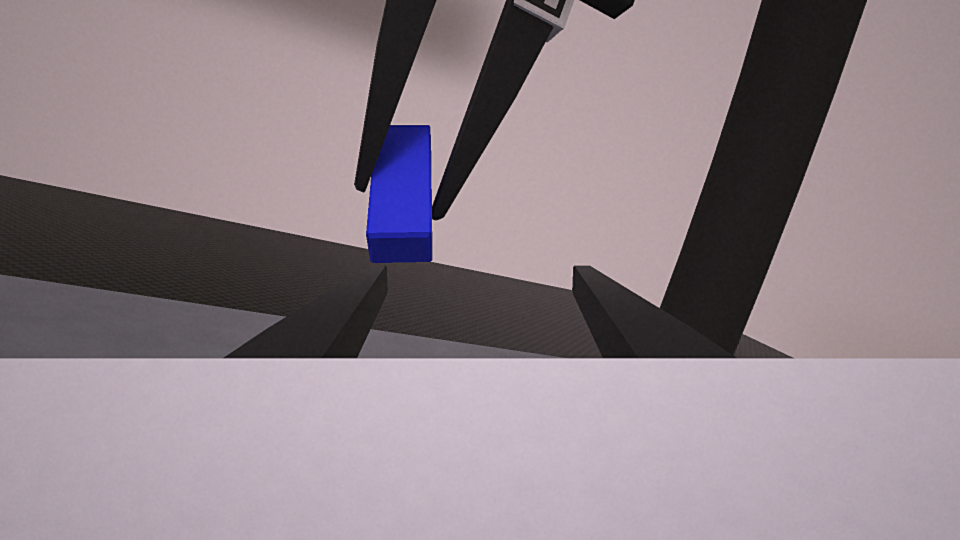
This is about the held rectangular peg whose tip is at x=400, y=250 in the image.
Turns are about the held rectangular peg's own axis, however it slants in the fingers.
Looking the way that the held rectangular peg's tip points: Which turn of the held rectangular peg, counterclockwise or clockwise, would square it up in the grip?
Counterclockwise
